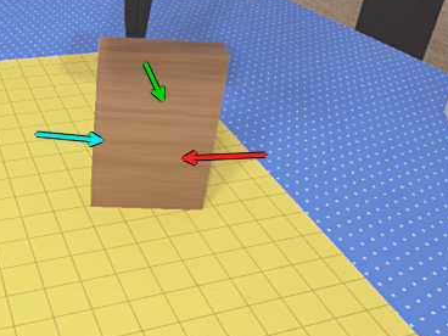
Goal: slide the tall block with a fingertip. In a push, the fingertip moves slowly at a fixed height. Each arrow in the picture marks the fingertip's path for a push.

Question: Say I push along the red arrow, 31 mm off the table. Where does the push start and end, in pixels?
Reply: From [264, 154] to [185, 158]

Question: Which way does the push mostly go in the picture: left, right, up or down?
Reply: left

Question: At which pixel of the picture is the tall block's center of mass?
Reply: [153, 128]

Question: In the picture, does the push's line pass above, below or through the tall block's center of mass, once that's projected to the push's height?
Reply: Through it

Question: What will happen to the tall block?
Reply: It slides along with almost no turn.
